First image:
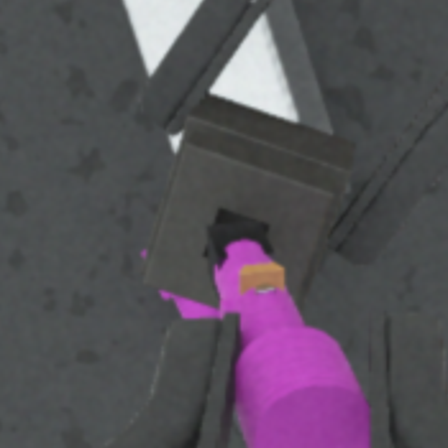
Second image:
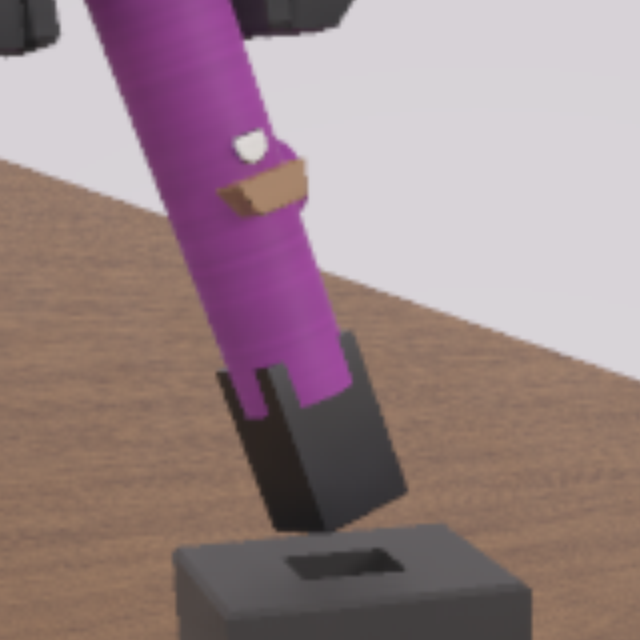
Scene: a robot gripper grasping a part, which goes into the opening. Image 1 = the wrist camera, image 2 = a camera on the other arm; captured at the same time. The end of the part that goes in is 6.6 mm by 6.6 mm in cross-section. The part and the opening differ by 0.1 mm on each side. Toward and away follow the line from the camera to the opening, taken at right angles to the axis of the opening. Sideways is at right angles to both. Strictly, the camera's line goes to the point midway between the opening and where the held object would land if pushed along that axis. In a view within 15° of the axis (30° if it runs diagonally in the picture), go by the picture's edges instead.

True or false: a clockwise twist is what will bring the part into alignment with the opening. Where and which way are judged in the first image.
True
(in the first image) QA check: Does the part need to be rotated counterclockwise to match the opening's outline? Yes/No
No
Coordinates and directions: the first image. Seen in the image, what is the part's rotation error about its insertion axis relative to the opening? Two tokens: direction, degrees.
anticlockwise 20
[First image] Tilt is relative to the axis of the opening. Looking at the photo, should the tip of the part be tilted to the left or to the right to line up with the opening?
To the right.
